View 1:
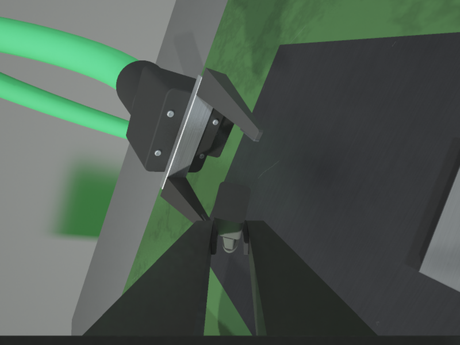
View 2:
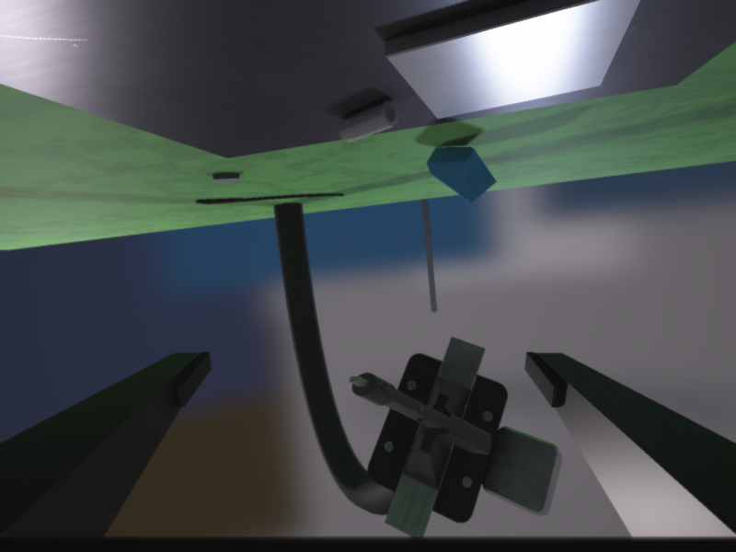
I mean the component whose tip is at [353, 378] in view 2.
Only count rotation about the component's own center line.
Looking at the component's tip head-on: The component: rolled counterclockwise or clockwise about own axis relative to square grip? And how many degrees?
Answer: 13 deg counterclockwise
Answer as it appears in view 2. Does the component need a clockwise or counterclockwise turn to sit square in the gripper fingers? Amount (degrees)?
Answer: 13 deg clockwise
